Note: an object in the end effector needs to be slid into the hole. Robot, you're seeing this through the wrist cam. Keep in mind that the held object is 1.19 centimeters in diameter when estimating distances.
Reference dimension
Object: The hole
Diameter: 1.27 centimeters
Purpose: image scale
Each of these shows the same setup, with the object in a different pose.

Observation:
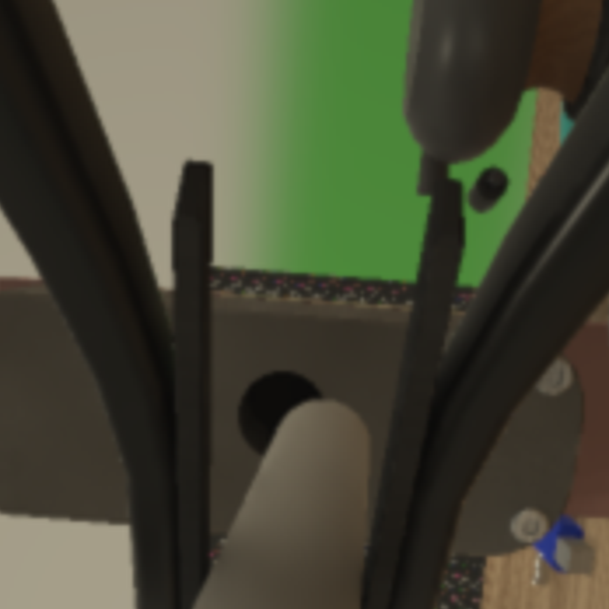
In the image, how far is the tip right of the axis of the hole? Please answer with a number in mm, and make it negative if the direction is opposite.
+5.6
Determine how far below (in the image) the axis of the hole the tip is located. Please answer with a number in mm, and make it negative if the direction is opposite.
+0.7
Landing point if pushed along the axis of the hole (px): (321, 421)

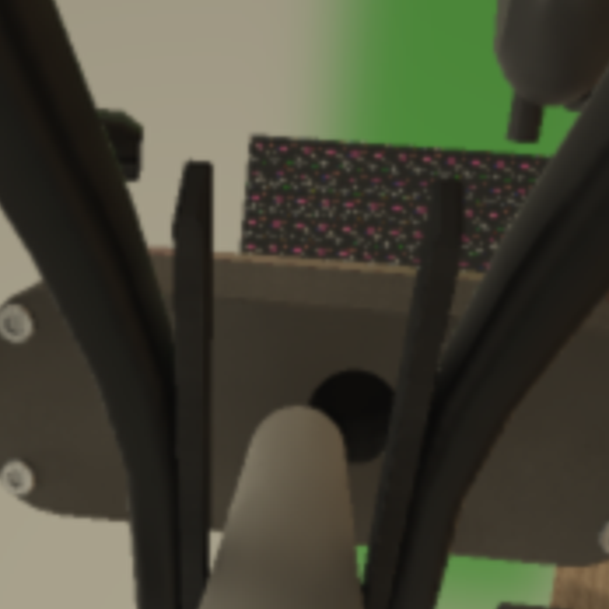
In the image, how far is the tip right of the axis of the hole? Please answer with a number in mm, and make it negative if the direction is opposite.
-6.6
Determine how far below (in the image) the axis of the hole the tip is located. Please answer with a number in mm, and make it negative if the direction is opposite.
+1.9
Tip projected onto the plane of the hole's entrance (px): (303, 429)

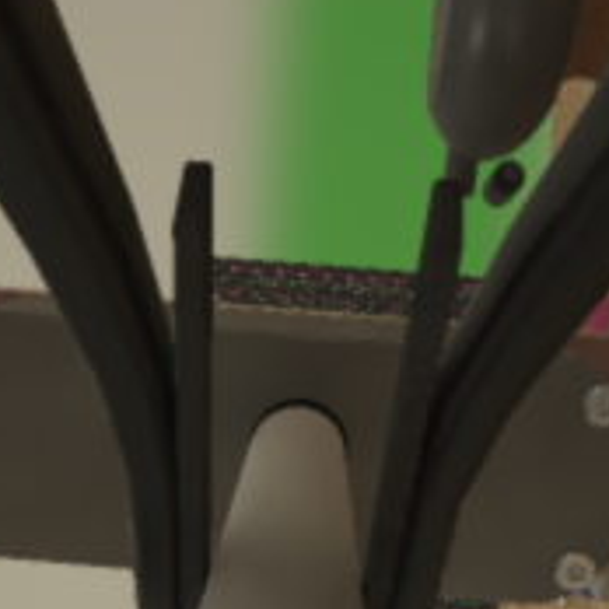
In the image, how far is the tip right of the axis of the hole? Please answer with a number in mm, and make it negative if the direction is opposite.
-0.2
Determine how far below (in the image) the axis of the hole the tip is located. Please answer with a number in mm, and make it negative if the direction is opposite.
+0.2
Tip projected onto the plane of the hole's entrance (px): (297, 450)

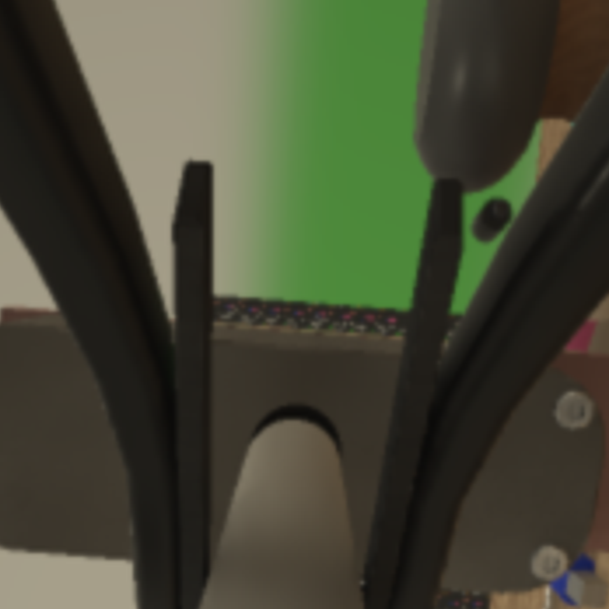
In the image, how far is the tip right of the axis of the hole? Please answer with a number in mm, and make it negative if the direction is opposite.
-0.1
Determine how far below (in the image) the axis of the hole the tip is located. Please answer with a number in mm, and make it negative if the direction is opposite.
-0.3
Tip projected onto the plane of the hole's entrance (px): (294, 448)

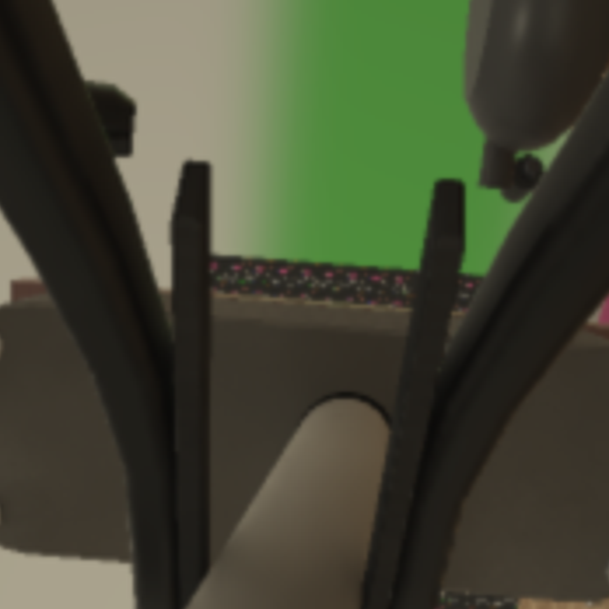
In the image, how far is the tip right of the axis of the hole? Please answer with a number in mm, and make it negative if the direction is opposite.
-0.3
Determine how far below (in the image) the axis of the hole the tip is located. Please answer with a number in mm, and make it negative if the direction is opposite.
+0.2
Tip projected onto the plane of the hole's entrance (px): (343, 445)

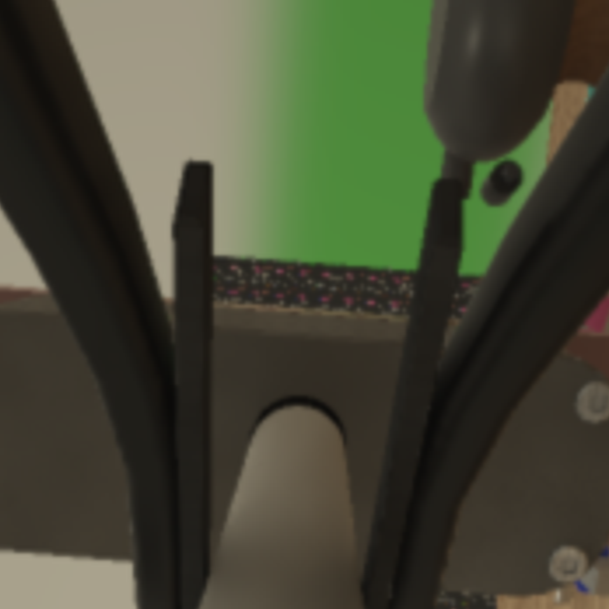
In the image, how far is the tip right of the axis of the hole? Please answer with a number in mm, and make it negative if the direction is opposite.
0.0
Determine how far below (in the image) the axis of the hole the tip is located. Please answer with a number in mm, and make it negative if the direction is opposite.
0.0
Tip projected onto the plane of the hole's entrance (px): (297, 444)

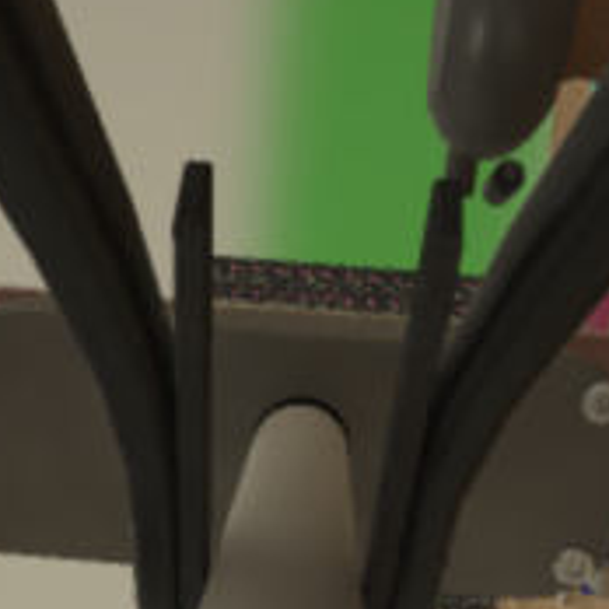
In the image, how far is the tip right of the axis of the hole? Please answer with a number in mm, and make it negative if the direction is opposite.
-0.1
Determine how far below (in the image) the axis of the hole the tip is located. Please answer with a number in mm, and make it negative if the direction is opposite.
0.0
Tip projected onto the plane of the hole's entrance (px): (299, 446)

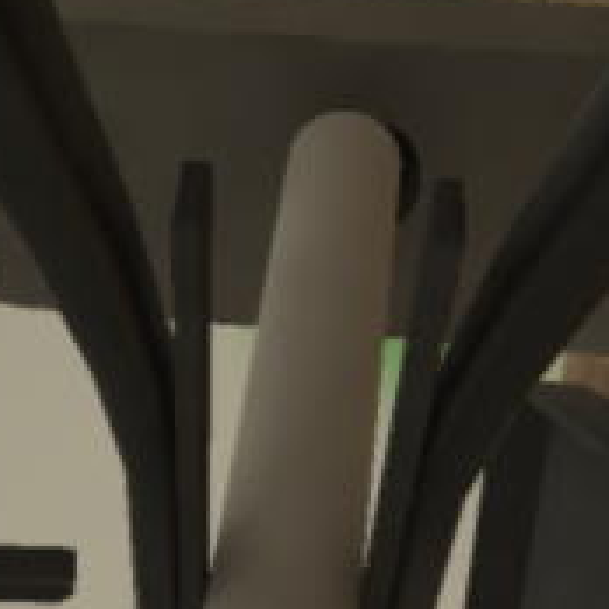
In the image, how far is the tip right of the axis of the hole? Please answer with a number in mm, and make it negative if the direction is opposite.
-2.3
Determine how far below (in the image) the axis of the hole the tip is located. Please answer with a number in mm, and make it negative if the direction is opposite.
-3.0
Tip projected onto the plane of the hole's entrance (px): (345, 152)
